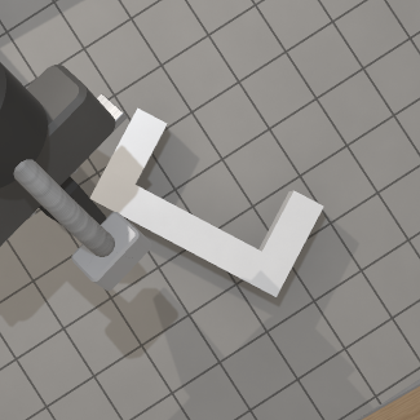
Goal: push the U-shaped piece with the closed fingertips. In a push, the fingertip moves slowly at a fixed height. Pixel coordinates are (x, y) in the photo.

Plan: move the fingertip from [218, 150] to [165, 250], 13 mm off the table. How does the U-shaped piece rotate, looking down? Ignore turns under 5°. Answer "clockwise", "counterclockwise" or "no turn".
counterclockwise
